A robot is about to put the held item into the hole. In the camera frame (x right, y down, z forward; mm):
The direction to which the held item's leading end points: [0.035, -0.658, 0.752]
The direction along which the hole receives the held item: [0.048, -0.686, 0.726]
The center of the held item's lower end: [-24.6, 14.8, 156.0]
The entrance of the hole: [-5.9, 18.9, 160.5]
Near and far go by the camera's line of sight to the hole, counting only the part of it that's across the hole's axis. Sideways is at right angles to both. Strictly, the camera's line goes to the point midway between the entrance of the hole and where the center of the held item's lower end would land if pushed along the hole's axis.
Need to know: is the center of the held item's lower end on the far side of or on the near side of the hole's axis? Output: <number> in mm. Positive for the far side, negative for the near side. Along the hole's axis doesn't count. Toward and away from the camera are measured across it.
-3

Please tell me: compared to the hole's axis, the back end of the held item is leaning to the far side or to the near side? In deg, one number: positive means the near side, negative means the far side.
2.3

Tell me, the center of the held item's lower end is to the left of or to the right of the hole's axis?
left
